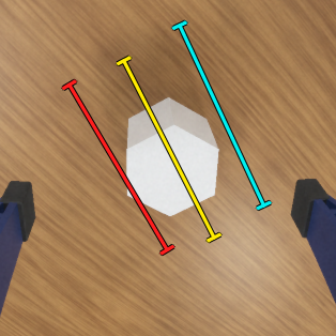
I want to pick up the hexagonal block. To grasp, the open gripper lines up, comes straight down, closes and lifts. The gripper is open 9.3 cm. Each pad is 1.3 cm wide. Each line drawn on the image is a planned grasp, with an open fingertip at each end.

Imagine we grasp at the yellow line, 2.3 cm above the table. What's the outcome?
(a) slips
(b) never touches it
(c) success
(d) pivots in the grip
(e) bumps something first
c
